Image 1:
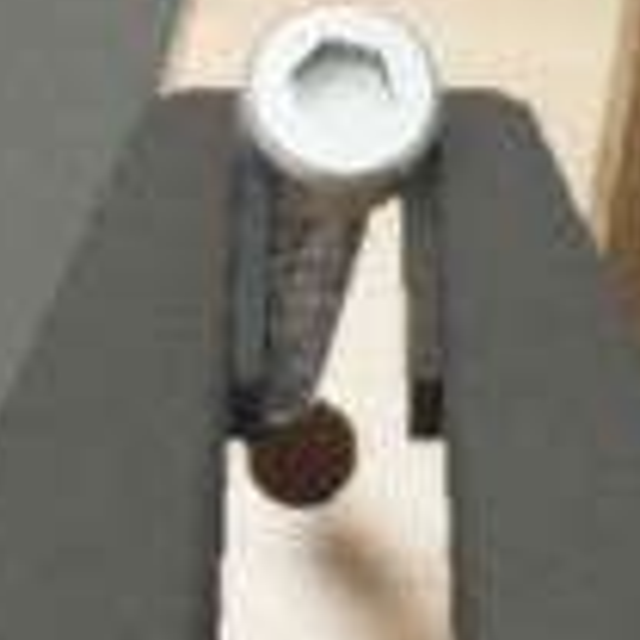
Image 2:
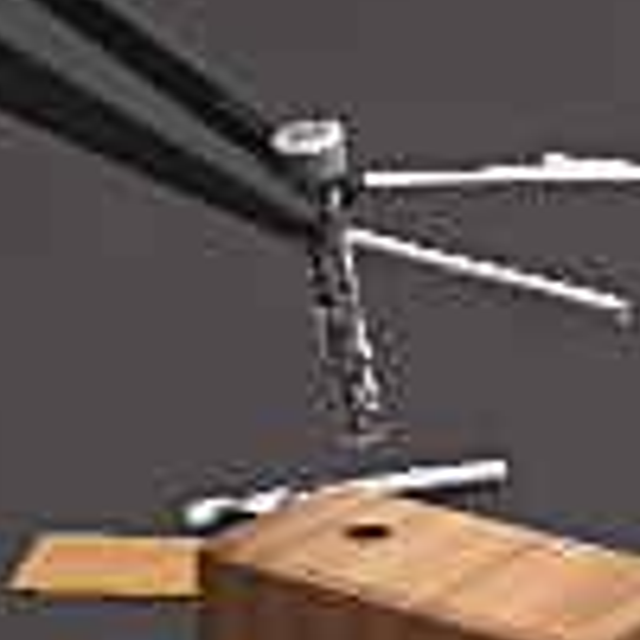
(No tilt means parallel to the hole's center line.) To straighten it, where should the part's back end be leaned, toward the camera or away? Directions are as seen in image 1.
It should be leaned away from the camera.
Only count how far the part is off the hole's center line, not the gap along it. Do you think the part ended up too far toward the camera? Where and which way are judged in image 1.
Yes
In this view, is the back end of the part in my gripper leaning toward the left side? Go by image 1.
No
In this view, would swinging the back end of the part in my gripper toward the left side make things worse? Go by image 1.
No
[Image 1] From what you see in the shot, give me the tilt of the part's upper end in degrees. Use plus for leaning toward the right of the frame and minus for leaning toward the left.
9.5°
